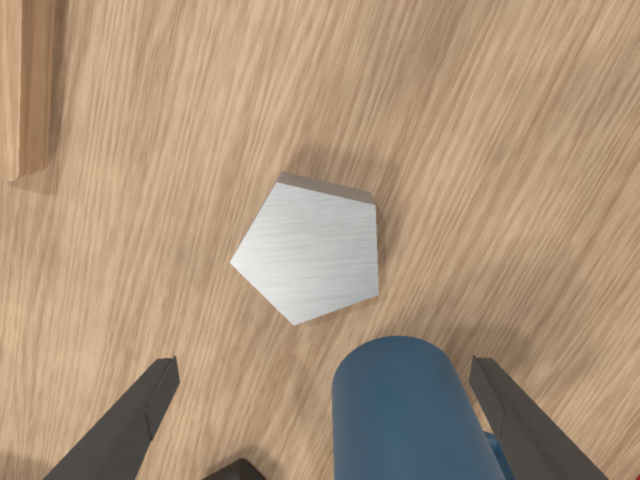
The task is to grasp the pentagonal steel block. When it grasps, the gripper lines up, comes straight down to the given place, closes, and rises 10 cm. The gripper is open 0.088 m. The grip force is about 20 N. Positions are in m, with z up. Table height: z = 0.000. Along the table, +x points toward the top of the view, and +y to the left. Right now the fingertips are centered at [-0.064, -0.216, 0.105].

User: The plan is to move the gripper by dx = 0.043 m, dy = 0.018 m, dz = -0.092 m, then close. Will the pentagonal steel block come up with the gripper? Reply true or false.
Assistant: false
